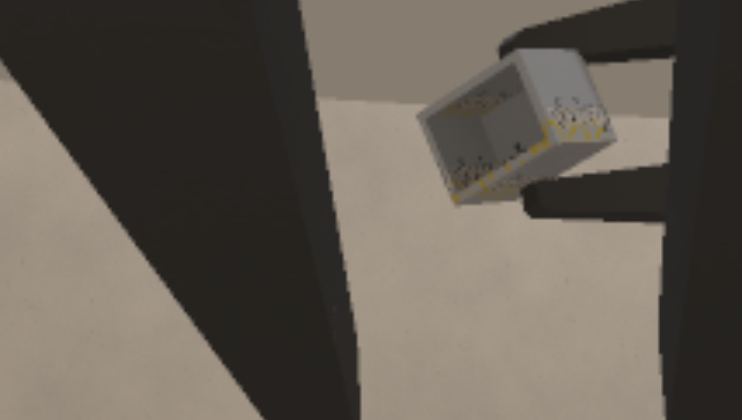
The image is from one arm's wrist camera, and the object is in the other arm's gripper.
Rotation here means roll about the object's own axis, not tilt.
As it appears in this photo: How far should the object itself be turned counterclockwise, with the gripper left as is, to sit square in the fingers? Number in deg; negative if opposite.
-15

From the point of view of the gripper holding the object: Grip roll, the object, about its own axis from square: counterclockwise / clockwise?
clockwise

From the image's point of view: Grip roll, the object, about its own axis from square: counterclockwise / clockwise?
counterclockwise
